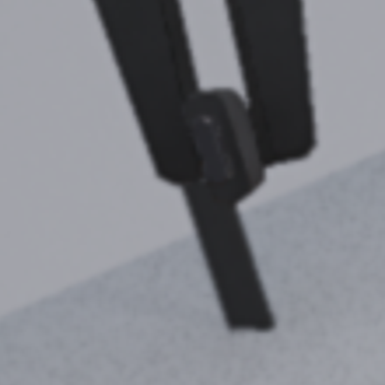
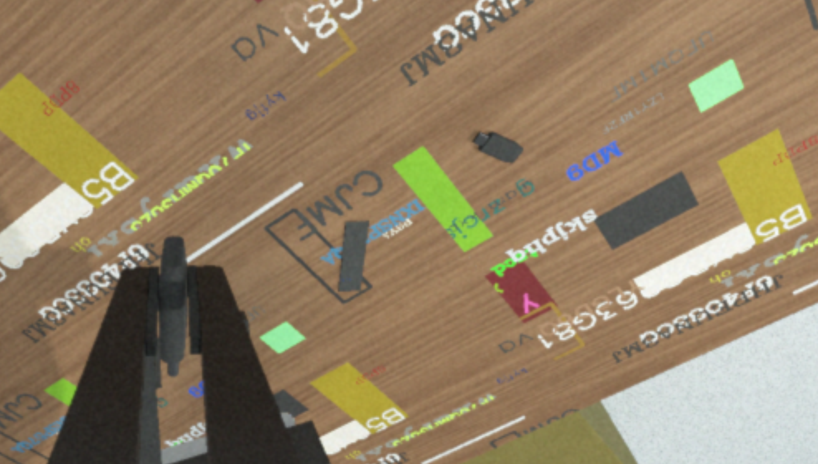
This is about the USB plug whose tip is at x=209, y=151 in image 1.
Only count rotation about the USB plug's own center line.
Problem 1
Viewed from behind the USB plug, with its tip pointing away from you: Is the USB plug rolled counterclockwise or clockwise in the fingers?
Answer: clockwise
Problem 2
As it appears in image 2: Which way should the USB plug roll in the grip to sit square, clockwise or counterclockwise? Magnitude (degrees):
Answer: counterclockwise, 4 degrees
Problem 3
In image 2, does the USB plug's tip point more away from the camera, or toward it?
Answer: away
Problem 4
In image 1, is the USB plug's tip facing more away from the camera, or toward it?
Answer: toward
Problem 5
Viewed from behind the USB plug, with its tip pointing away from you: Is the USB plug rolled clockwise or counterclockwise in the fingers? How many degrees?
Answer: clockwise, 4 degrees
